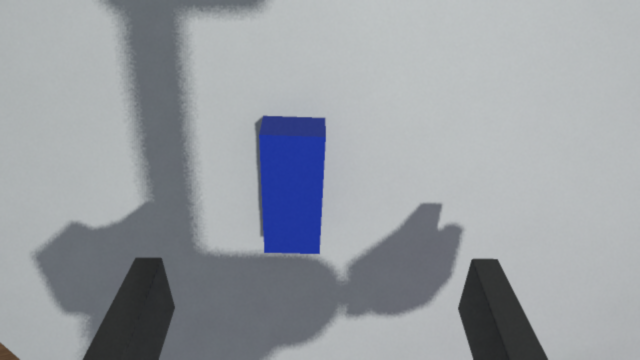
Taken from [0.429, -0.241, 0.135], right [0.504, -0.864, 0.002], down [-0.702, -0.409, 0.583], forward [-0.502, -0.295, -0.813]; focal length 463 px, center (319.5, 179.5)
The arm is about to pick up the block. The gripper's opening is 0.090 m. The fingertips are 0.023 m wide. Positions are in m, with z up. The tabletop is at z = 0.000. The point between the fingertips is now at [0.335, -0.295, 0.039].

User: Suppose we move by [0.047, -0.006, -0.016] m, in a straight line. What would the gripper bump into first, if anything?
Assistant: Nothing

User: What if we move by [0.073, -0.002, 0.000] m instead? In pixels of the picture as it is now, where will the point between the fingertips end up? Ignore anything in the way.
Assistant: [483, 98]
